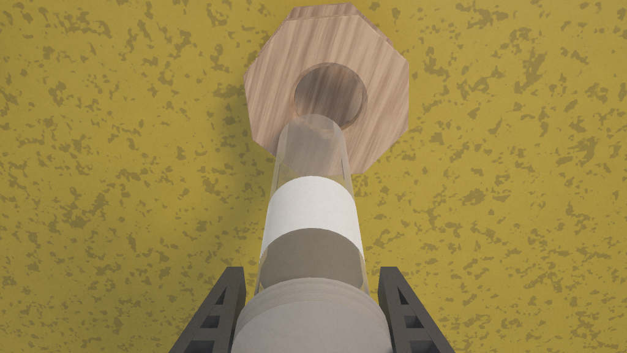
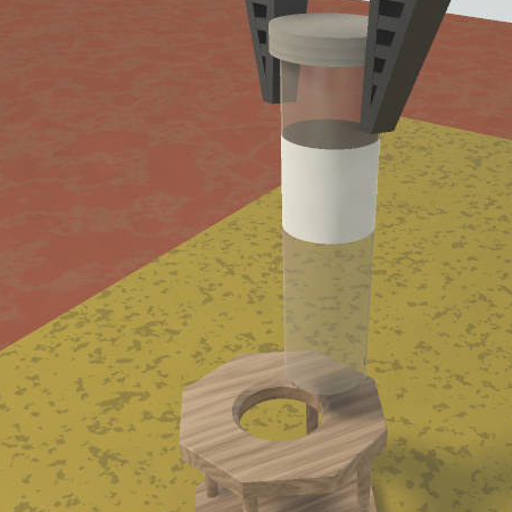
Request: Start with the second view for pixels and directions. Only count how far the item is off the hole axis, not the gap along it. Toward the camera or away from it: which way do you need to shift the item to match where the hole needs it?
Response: Toward

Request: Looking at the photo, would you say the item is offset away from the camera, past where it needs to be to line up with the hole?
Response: Yes

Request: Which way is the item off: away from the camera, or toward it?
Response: away

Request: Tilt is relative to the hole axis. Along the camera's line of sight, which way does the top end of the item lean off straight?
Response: Away from the camera

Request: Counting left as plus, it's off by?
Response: -16 mm

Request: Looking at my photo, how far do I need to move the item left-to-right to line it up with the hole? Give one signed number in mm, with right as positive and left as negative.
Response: -16 mm

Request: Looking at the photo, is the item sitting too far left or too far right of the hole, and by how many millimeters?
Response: Too far right, 16 mm
